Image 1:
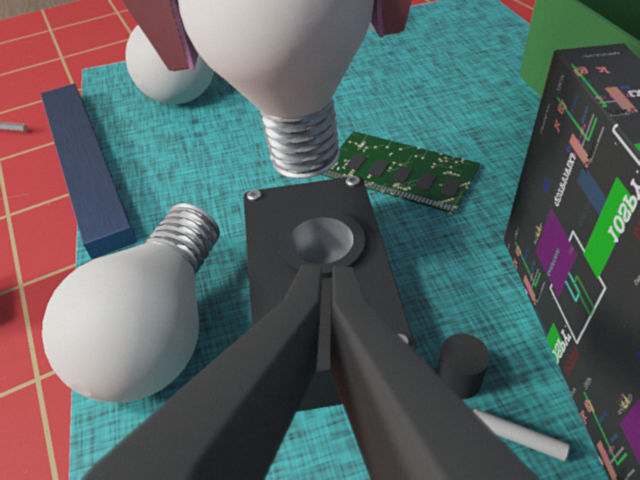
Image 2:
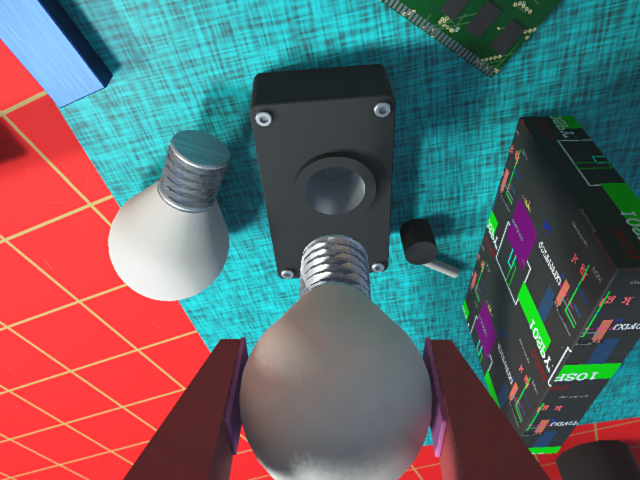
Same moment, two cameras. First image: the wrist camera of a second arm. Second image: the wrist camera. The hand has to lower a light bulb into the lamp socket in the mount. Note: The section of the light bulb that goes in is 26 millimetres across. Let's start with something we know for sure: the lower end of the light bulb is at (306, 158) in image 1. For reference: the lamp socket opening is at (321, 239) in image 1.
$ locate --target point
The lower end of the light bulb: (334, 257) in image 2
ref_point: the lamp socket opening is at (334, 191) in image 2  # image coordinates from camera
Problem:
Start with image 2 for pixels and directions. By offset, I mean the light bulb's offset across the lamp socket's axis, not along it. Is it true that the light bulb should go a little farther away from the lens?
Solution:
Yes

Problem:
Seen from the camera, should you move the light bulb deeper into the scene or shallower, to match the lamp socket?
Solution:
Deeper

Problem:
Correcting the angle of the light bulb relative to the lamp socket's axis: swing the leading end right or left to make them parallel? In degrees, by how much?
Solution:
Left, 3.5°

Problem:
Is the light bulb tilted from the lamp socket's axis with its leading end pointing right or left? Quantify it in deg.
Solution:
Right, 3.5°

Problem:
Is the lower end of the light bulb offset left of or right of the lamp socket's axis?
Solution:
Left

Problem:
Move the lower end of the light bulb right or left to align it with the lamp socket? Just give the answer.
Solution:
Right

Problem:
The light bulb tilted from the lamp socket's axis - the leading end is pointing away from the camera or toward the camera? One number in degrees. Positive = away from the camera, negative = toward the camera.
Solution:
1.4
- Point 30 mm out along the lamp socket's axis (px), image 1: (316, 186)
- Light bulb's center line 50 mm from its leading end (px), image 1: (282, 26)
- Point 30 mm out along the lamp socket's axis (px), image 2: (339, 237)
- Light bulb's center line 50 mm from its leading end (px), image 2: (335, 369)
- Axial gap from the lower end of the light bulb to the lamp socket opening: 42.8 mm
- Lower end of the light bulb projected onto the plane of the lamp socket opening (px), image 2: (328, 189)
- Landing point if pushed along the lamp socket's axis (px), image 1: (314, 238)
